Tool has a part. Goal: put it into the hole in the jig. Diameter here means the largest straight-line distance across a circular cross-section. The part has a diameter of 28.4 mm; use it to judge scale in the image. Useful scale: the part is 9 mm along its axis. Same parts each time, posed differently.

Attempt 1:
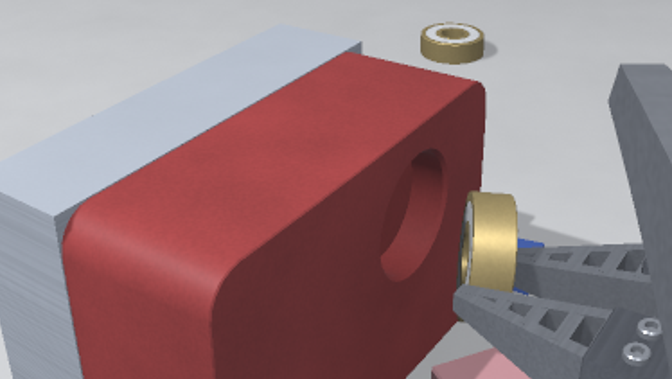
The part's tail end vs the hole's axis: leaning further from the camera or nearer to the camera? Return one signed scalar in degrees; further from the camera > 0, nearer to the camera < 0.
27
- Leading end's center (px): [464, 256]
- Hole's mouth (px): [416, 215]

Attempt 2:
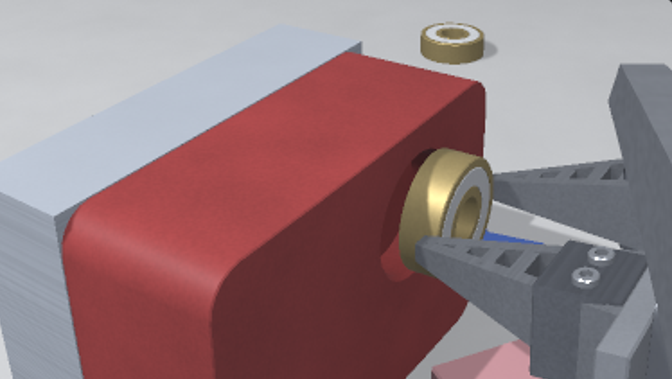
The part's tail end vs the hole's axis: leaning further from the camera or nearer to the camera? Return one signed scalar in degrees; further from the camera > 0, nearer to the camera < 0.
0
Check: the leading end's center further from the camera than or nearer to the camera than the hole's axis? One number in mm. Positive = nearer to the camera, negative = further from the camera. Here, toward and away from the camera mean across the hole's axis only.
-3
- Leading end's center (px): [430, 209]
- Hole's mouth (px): [416, 215]

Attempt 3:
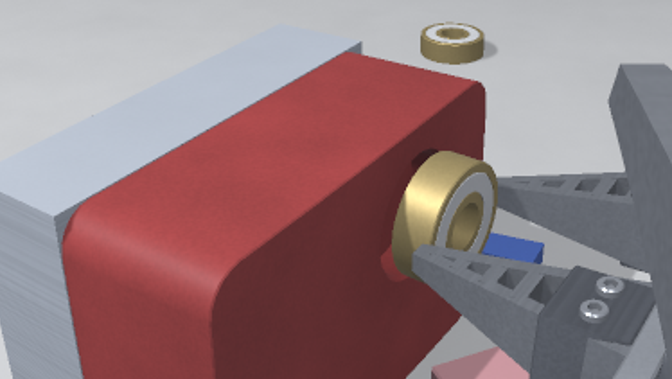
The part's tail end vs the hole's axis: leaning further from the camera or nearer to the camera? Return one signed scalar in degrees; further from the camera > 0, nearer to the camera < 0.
-4
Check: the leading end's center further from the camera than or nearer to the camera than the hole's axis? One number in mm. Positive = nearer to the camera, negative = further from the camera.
4
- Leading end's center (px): [429, 213]
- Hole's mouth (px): [416, 215]
